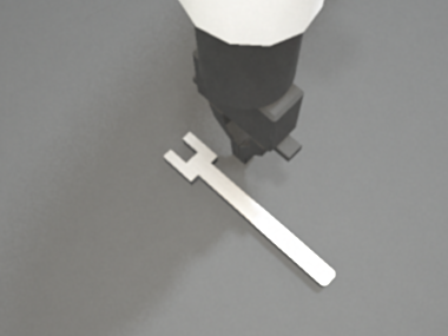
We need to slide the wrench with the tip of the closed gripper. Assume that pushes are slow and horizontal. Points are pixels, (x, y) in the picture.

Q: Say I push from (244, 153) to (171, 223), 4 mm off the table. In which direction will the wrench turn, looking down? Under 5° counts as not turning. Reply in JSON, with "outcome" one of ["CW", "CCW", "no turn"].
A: {"outcome": "CCW"}
